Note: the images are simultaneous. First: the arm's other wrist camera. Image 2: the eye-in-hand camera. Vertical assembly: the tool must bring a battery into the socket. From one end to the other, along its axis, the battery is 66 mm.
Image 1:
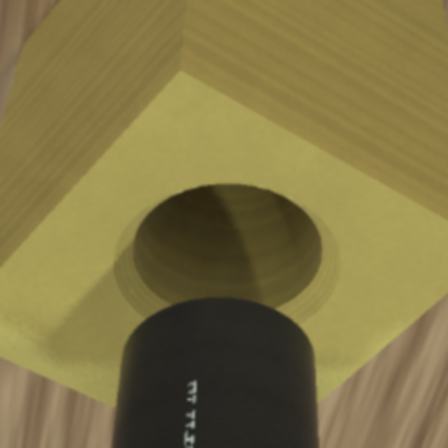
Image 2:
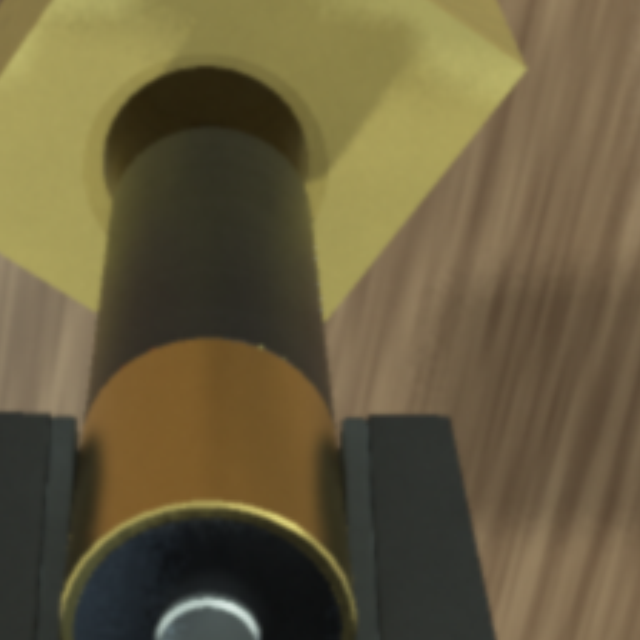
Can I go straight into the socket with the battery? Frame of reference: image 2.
Yes. It's lined up and straight, so push it straight in.
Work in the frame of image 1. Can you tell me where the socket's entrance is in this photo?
(227, 266)
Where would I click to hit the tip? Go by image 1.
(218, 360)
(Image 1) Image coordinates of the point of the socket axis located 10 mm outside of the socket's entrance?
(224, 351)
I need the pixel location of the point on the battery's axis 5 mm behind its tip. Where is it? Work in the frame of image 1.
(217, 408)
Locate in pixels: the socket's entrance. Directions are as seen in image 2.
(205, 171)
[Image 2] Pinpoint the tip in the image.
(210, 220)
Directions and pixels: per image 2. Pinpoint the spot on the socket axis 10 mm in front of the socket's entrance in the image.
(205, 211)
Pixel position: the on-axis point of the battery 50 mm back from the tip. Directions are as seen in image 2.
(208, 506)
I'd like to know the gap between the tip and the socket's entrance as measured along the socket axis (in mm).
11.3 mm
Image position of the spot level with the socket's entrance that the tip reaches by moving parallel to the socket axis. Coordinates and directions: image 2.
(211, 175)
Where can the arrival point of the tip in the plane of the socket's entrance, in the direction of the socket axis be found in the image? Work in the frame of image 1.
(222, 264)
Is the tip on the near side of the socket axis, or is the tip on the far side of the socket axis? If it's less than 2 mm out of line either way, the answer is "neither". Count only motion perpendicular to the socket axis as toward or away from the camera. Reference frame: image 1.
neither
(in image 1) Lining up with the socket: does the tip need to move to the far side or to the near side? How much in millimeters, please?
far side, 0.4 mm
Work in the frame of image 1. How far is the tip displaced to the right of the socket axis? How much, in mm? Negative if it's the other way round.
-0.5
